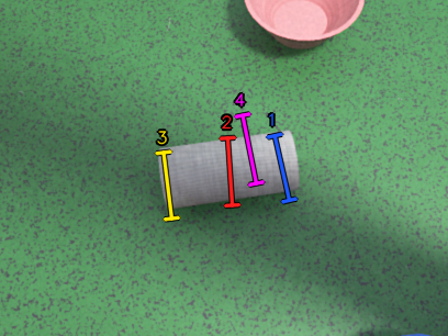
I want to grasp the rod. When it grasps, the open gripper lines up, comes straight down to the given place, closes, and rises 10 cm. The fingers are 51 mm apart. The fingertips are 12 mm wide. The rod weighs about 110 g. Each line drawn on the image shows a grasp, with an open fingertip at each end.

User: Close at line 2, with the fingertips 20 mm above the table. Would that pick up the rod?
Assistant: Yes.
